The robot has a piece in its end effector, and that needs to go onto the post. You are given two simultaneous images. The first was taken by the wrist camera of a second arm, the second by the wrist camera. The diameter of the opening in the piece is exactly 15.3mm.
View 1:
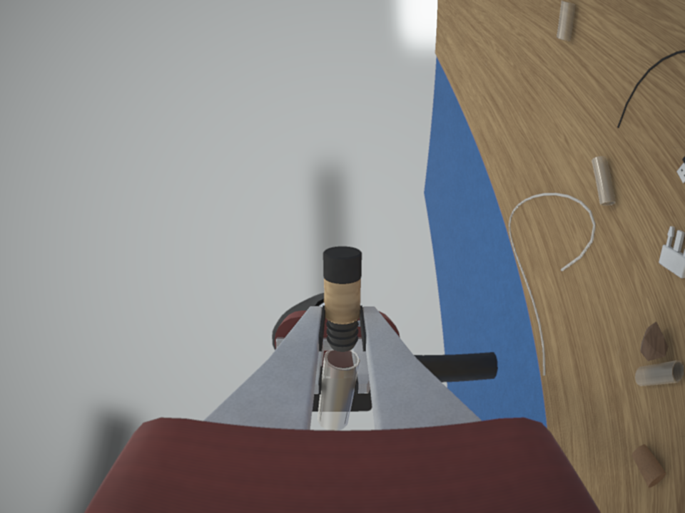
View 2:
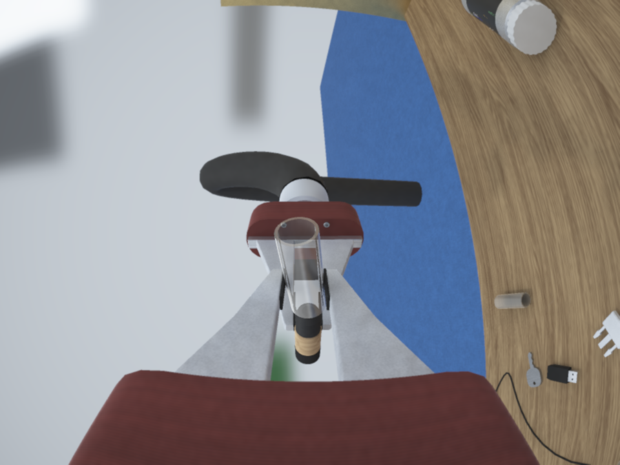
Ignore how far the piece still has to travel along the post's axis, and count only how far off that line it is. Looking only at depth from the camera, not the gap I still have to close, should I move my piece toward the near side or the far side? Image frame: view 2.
Toward the far side.
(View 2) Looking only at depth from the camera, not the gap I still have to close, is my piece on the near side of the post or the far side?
It's on the near side.
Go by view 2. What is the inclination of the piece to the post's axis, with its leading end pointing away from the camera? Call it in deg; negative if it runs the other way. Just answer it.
+4
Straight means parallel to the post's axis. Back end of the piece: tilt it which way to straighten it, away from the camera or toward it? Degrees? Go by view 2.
Away from the camera, 4°
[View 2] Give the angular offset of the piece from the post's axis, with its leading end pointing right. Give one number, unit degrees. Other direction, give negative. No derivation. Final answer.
+6
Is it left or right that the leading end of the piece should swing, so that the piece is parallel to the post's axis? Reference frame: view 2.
Left
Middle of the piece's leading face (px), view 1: [342, 358]
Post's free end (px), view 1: [342, 344]
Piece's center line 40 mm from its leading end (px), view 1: [334, 409]
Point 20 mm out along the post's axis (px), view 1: [342, 377]
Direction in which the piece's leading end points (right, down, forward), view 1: [0.11, -0.92, -0.39]
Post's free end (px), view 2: [308, 310]
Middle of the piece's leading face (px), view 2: [308, 304]
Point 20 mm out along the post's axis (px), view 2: [308, 285]
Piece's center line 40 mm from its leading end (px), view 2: [299, 247]
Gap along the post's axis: 11 mm
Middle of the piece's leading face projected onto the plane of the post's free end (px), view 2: [308, 317]
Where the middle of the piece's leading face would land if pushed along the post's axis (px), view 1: [342, 339]
